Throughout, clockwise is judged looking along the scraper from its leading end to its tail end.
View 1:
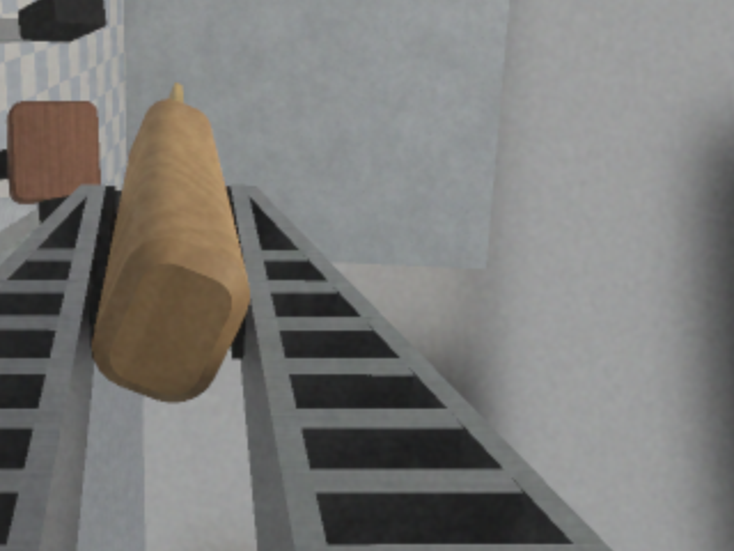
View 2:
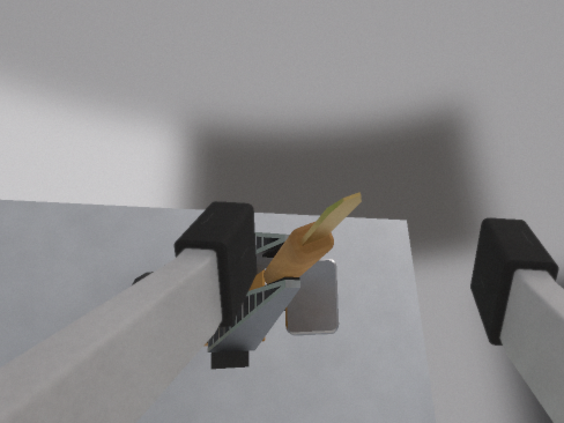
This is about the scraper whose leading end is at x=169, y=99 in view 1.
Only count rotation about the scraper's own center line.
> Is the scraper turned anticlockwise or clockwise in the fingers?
anticlockwise
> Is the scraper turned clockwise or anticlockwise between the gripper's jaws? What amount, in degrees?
23° anticlockwise
